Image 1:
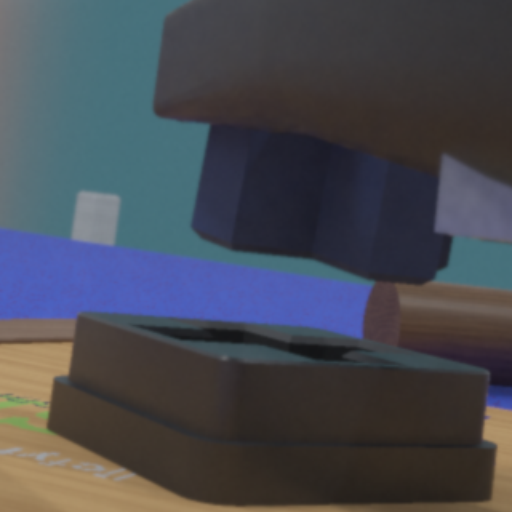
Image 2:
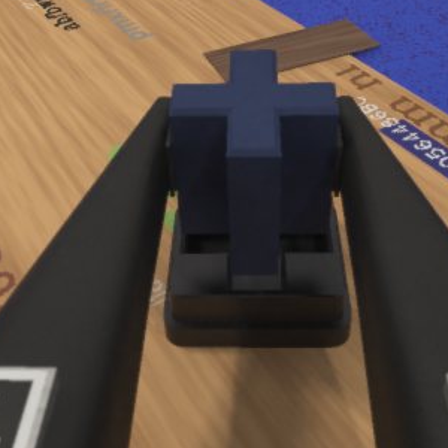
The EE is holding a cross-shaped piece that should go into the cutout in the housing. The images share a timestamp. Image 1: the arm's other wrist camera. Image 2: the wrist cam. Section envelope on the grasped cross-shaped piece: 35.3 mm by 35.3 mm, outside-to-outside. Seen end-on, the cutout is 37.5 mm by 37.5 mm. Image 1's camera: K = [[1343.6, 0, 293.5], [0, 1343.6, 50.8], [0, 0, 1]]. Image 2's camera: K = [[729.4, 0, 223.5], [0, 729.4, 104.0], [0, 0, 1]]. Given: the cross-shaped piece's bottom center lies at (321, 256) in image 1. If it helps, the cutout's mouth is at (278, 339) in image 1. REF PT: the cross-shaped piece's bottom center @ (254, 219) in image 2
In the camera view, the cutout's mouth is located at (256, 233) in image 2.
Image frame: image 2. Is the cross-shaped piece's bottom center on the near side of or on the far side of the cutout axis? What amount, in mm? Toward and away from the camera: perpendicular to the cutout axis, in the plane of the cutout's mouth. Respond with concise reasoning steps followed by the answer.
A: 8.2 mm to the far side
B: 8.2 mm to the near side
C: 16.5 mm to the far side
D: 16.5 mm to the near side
Image 2: bottom at (254, 219), cutout at (256, 233)
Image 1: bottom at (321, 256), cutout at (278, 339)
Let g be the gap along the axis, d the offset away from image 2's camera, and s the offset to the right in image 2
s ≈ -0.3 mm
In image 2 it looks 3.2 mm out along the axis: 0.72 g + 0.69 d = 3.2
In image 1 it looks 11.6 mm out along the axis: 1.0 g + 0.08 d + 0.05 s = 11.6
Solving: g = 12.3 mm, d = -8.2 mm
Answer: B
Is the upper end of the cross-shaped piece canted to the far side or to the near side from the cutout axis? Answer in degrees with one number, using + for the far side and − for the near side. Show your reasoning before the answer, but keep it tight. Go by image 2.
If it were straight, the cross-shaped piece would be seen about 47° from end-on
It's seen about 41° from end-on
Its upper end leans 47 - 41 = 6° to the near side, so its bottom points to the far side
Answer: -6
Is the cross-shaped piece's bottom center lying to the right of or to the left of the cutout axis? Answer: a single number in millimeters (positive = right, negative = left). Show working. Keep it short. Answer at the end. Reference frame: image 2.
Bottom at (254, 219), cutout at (256, 233)
Gap along the axis ≈ 12.3 mm
Pushed straight in, it lands at (254, 255)
Its miss has a component of 1.3 px left
Scale that way ≈ 3.85 px/mm
Offset = 1.3 / 3.85 = 0.3 mm
Answer: -0.3
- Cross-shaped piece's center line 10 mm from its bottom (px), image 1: (334, 182)
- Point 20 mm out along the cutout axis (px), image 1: (296, 195)
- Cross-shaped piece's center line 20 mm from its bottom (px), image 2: (254, 161)
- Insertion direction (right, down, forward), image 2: [0.03, 0.83, 0.55]
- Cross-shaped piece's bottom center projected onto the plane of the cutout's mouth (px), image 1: (309, 349)
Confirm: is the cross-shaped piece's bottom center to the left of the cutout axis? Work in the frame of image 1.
No
